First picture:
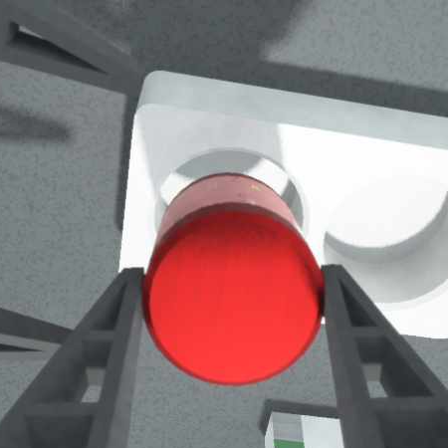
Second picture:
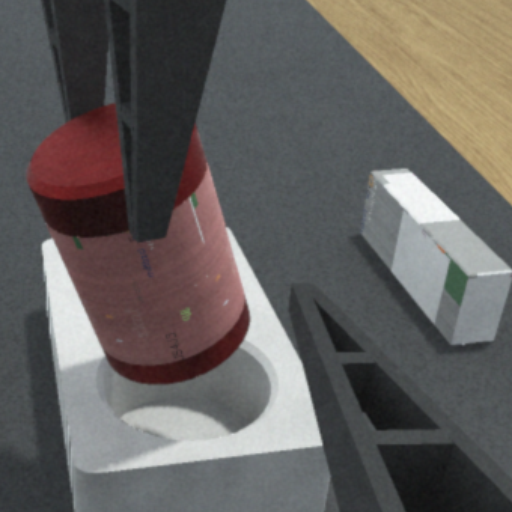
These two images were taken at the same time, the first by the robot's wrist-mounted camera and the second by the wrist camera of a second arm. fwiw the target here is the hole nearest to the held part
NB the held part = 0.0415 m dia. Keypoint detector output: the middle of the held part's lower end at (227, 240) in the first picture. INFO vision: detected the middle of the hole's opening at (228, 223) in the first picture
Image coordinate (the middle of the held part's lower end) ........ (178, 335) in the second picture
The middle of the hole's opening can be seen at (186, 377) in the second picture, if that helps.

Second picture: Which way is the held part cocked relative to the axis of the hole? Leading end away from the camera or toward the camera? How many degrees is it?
away, 6 degrees
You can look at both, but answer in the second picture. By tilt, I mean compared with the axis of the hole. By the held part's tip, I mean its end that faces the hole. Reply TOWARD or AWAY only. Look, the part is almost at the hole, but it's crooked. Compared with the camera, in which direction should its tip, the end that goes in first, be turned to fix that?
TOWARD
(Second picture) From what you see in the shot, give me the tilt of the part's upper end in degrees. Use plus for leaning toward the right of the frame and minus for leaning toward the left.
-17°
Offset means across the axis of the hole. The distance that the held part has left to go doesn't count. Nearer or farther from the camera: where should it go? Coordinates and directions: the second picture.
farther
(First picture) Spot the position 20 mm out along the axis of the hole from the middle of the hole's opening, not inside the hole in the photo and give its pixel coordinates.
(228, 255)
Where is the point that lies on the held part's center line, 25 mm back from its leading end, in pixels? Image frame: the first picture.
(229, 261)
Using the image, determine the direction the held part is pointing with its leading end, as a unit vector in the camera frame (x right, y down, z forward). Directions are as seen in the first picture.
[-0.04, -0.29, 0.96]
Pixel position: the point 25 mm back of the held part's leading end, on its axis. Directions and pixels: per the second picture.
(152, 265)
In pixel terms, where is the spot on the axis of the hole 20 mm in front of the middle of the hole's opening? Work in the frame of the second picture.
(189, 320)
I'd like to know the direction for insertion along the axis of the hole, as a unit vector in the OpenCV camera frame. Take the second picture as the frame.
[0.00, 0.82, 0.57]
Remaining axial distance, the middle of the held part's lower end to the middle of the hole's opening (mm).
16.2 mm
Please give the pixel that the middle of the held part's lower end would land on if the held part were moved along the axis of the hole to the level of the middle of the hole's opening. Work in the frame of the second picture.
(176, 380)
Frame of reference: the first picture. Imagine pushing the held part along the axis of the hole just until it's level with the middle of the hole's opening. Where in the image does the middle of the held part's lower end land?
(227, 214)
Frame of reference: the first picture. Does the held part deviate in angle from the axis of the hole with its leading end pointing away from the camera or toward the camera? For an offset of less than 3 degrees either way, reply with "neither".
away
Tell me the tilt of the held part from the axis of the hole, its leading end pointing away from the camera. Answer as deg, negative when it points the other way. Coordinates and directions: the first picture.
18
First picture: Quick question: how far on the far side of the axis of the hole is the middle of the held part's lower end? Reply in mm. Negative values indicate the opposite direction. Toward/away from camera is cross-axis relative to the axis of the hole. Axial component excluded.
-3.3
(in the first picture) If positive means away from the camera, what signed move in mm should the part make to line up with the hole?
+3.3 mm
